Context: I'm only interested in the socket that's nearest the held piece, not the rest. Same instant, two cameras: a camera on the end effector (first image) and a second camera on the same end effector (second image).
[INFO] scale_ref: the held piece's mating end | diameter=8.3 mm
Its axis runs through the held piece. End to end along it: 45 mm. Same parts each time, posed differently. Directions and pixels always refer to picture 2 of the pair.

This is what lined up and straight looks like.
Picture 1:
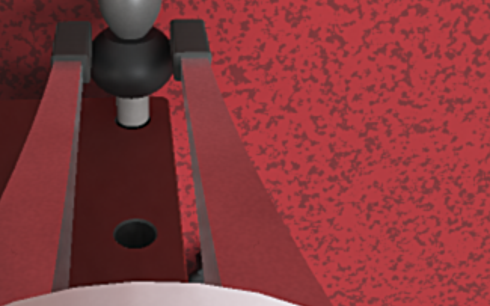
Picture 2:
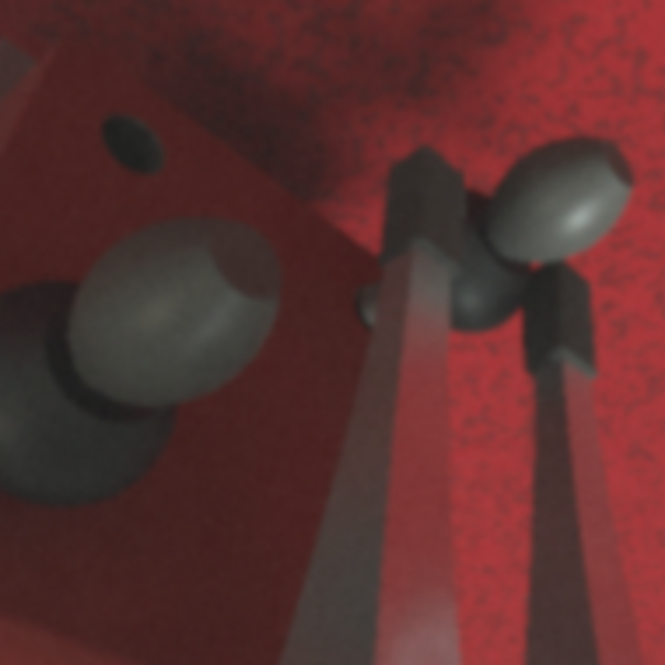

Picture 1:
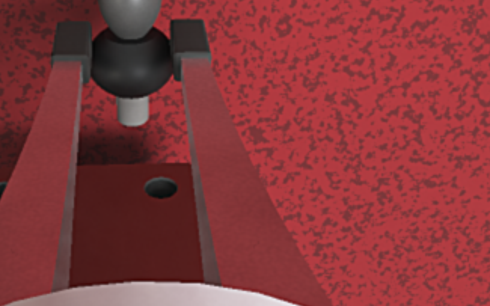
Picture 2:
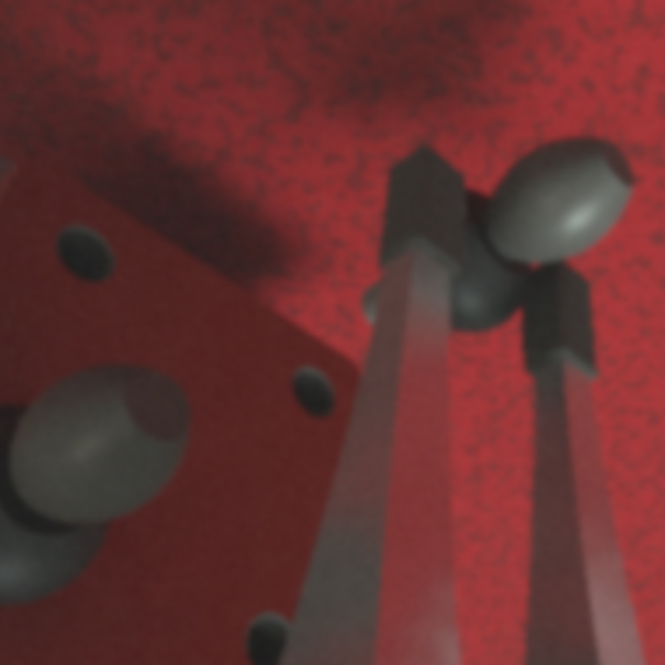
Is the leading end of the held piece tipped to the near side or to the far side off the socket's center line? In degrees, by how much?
0.0 degrees
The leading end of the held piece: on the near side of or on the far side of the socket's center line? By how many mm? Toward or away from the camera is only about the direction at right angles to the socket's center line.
near side, 4.6 mm
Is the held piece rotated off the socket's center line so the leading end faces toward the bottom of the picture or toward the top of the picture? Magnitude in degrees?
0.0 degrees
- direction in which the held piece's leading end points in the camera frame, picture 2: [-0.75, 0.45, 0.49]

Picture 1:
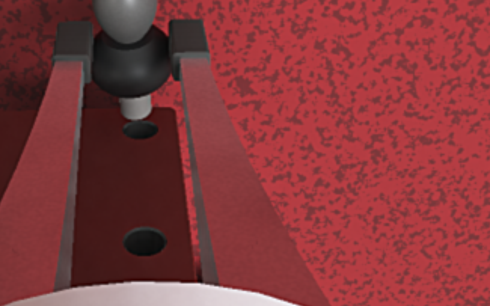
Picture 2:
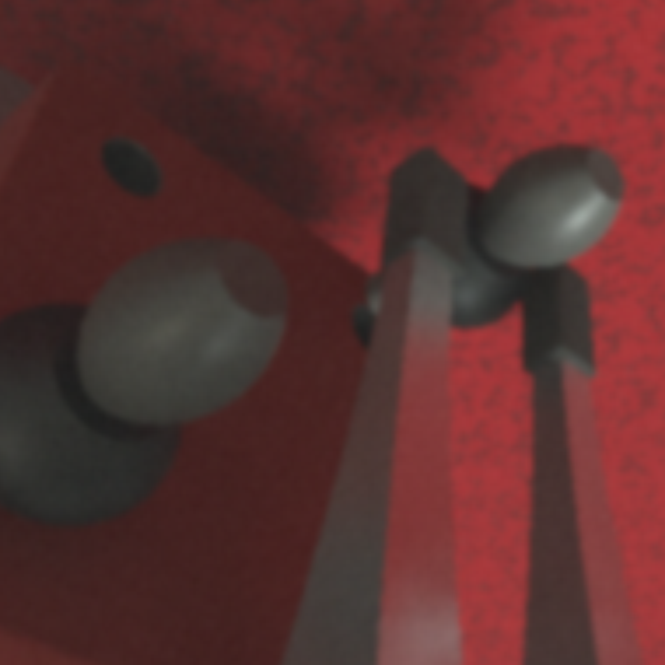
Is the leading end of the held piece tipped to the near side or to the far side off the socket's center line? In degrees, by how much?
far side, 11.1 degrees
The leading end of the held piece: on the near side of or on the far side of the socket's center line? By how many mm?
far side, 3.4 mm
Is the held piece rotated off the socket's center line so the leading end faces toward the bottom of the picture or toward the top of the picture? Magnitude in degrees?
up, 3.5 degrees
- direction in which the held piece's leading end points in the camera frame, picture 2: [-0.69, 0.36, 0.63]

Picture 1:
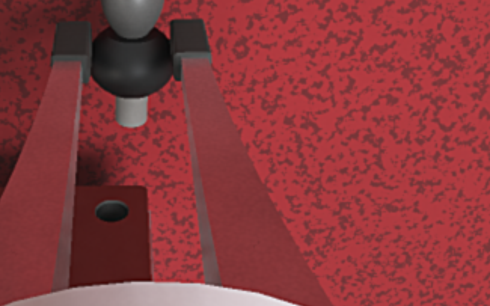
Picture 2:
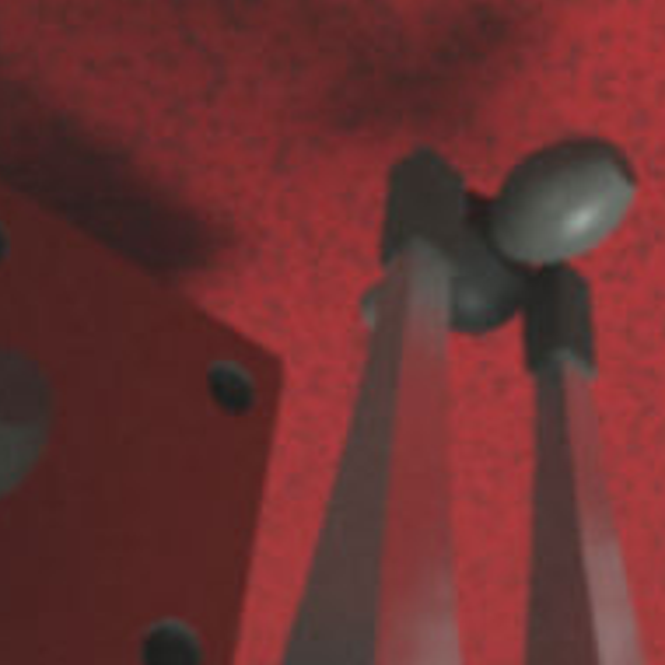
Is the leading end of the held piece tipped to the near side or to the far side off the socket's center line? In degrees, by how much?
near side, 1.4 degrees
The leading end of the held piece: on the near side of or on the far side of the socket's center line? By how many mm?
far side, 6.1 mm
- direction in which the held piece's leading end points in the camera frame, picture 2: [-0.77, 0.46, 0.45]

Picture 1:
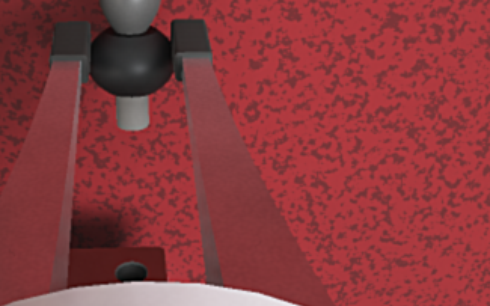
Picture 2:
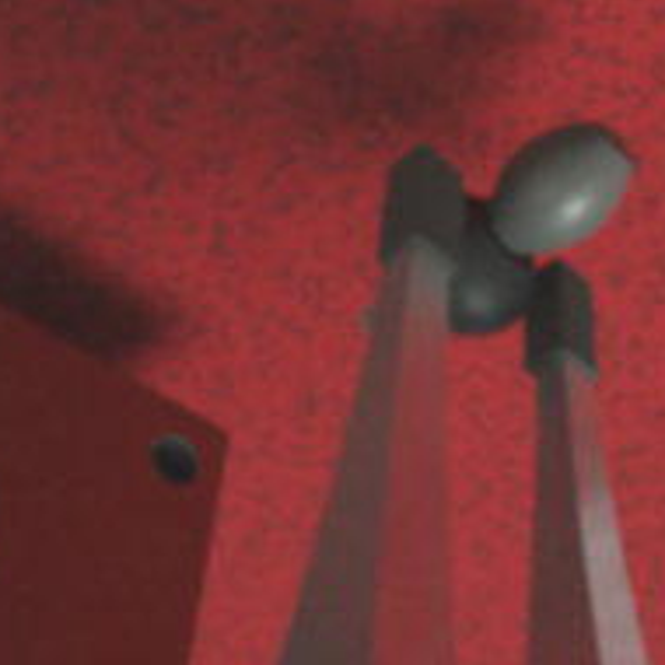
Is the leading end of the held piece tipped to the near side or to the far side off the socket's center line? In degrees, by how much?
near side, 6.1 degrees
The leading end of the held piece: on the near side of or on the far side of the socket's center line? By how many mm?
far side, 0.2 mm
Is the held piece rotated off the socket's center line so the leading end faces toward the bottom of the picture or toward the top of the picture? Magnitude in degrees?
down, 4.3 degrees
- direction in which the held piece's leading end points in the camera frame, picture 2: [-0.74, 0.58, 0.34]
